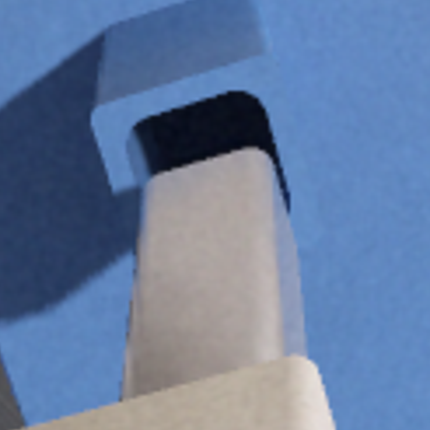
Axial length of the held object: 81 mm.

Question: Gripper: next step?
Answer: Swing the held object's back end 5° toward the top of the picture, pivoting on its tip. Shift the held object 0.7 mm to the left and 1.4 mm toward the top of the picture. Then slide it straight in.
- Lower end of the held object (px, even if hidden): (220, 223)
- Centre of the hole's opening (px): (208, 175)
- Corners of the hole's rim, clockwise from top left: (117, 126), (258, 82), (297, 223), (161, 264)
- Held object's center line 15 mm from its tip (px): (220, 294)
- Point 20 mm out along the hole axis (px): (214, 236)
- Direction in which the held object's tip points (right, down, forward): [0.00, -0.55, 0.83]
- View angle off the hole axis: 13°

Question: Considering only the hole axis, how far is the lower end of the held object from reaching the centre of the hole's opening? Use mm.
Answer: Can't tell exactly when looking along the axis: about 6 to 23 mm. A side view would help.
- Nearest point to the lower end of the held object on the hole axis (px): (211, 206)
